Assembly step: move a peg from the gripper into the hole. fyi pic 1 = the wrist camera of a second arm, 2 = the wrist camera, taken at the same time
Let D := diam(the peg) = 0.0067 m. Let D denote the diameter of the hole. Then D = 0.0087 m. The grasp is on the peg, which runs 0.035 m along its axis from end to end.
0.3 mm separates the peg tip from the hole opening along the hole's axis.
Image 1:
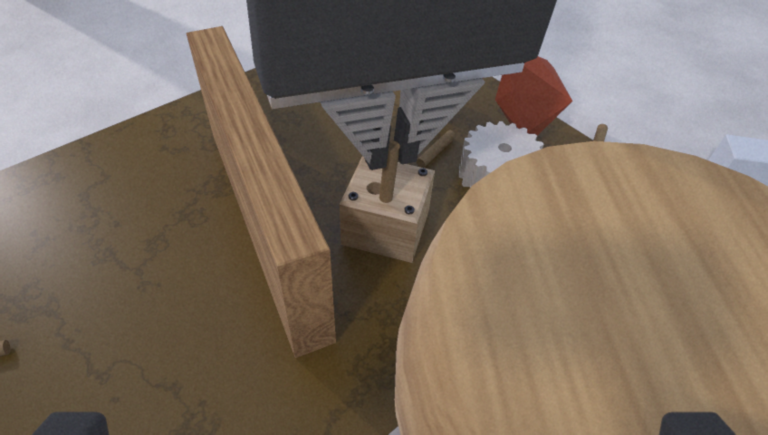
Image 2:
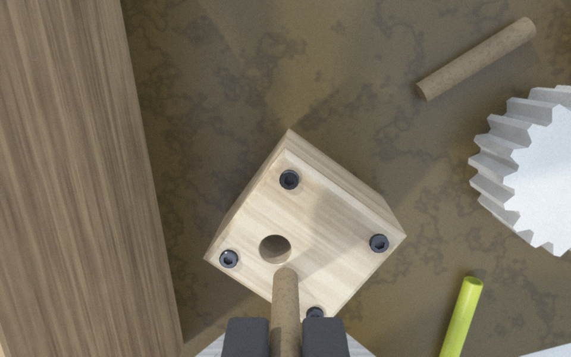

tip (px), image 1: (385, 197)
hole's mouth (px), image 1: (375, 188)
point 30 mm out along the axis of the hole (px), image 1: (376, 143)
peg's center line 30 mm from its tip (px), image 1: (391, 153)
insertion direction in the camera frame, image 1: [-0.04, 0.65, 0.76]
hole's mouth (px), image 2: (275, 250)
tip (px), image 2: (285, 278)
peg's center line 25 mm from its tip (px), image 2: (285, 344)
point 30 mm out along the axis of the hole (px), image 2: (264, 321)
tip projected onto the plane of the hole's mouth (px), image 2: (285, 277)
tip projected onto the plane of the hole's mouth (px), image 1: (385, 198)
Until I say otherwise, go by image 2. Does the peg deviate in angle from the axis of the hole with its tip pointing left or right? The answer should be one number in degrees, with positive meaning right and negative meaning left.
-3
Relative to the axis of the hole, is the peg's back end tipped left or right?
right
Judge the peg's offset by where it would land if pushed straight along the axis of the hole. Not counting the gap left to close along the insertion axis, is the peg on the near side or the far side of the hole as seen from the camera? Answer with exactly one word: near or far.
far
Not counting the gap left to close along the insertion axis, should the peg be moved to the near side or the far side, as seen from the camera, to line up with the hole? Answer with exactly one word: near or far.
near
